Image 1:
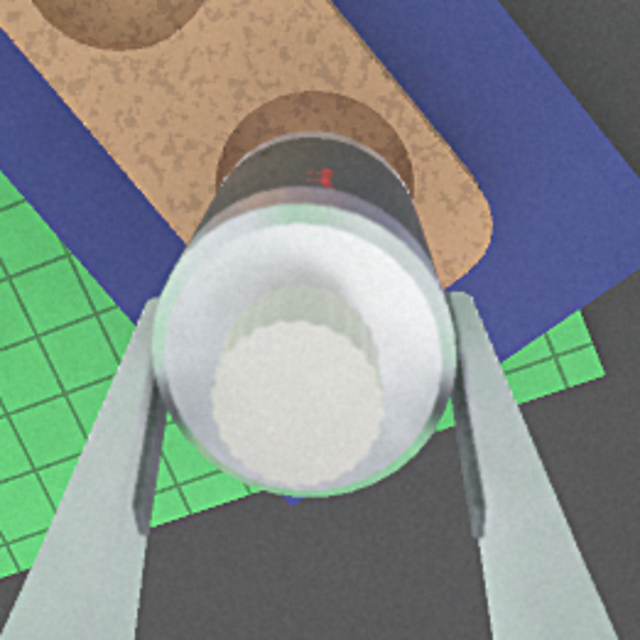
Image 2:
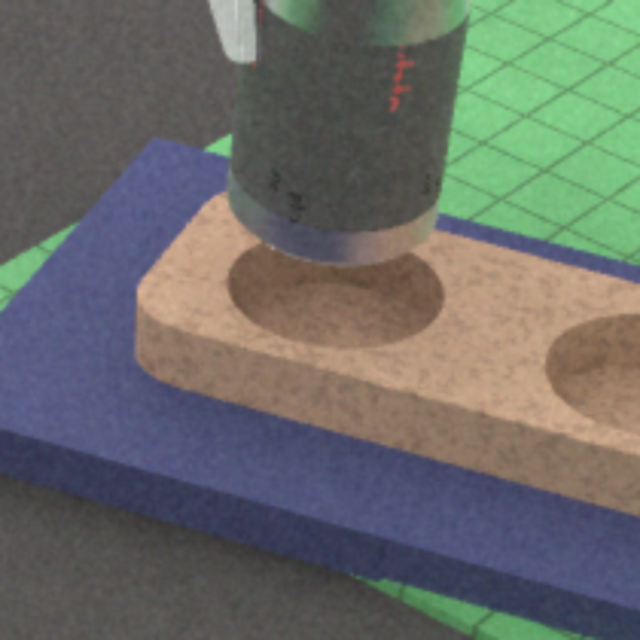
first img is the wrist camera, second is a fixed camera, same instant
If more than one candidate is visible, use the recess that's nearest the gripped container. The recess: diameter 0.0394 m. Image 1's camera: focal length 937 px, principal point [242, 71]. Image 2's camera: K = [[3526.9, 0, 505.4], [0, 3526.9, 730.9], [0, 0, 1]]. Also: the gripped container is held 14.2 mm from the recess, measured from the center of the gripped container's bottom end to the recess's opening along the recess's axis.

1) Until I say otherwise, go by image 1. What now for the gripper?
Swing the gripped container's rear end 4° further from the camera, pivoting on its leading end. Move the gripped container 3.7 mm nearer to the camera. Then guide it straight in.
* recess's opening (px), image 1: [314, 188]
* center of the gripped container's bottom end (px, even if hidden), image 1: [313, 231]
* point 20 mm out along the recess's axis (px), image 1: [312, 222]
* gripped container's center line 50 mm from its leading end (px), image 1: [303, 335]
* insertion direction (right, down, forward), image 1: [0.09, -0.18, 0.98]
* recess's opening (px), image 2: [336, 288]
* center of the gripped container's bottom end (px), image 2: [330, 210]
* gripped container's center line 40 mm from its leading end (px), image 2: [357, 16]
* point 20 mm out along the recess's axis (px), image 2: [343, 192]
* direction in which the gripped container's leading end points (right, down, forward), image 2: [-0.15, 0.73, 0.67]
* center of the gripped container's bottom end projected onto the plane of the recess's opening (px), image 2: [325, 278]
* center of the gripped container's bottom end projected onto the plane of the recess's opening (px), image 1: [314, 206]
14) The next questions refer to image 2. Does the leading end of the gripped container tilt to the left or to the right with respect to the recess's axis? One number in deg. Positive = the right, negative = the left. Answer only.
-3
